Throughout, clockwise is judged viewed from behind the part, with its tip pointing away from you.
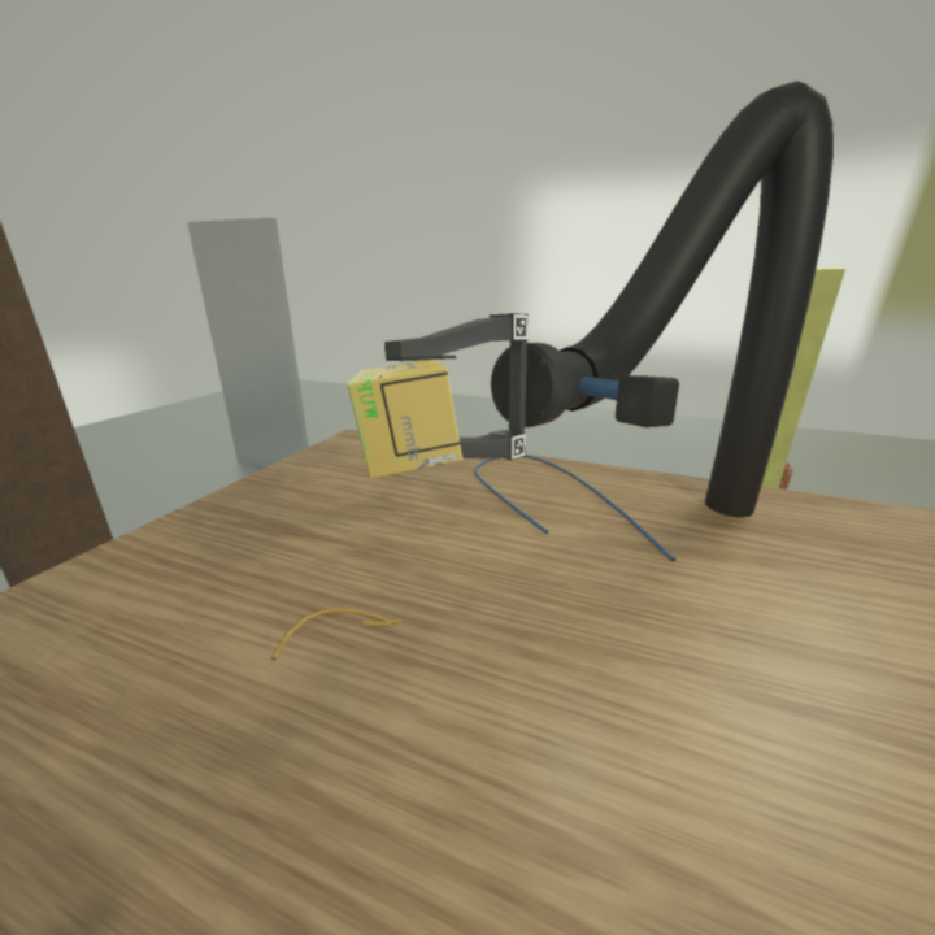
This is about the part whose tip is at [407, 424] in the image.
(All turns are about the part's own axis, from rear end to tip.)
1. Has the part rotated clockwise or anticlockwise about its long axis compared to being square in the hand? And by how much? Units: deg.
8.5 deg clockwise

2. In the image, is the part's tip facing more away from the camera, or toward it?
Toward
